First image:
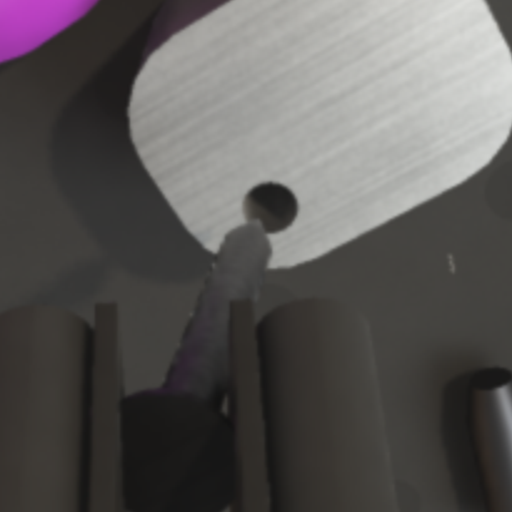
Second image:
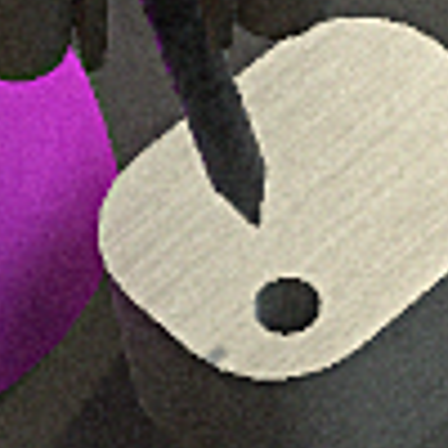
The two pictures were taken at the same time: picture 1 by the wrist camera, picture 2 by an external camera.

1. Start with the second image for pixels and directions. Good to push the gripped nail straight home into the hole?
No. Tilt the gripped nail's back end 7° to the right and 2° nearer to the camera, pivoting on its tip. Move the gripped nail 1.7 mm to the right and 2.9 mm nearer to the camera. Then slide it straight in.
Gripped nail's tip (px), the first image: [256, 222]
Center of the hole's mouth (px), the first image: [270, 207]
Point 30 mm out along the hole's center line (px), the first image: [267, 318]
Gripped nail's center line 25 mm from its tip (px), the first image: [224, 309]
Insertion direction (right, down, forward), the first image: [0.11, -0.48, 0.87]
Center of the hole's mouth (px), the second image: [287, 305]
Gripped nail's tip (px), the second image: [256, 223]
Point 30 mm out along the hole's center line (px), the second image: [259, 134]
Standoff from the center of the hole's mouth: 11.2 mm
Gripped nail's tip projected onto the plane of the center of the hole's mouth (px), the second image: [267, 285]
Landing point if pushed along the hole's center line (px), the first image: [258, 185]
